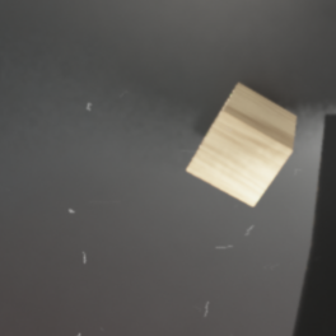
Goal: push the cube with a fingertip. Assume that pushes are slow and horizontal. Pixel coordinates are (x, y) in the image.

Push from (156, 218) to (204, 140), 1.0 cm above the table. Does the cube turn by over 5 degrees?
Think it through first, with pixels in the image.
In the image, it goes mostly up.
The center of mass is at (245, 141). Projected to the push's height, it's at (247, 136).
The push's line passes left of the center of mass.
Pushing up, left of the center of mass, turns it clockwise.
Answer: Yes.
